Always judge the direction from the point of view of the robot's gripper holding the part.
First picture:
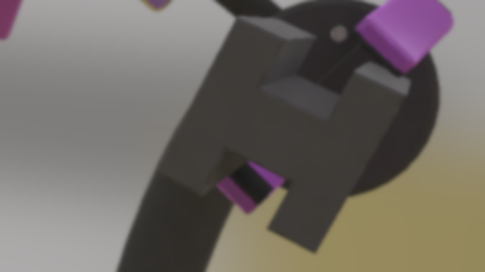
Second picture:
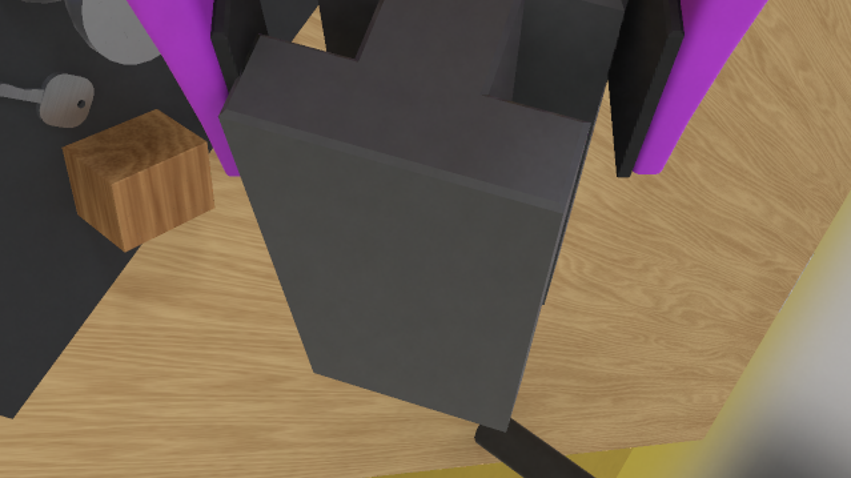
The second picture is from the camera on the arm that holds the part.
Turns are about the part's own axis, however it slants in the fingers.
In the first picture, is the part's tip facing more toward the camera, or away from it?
Toward

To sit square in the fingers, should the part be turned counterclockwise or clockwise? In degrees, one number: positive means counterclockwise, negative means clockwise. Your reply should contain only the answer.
18

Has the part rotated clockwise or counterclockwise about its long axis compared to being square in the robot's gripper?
Clockwise
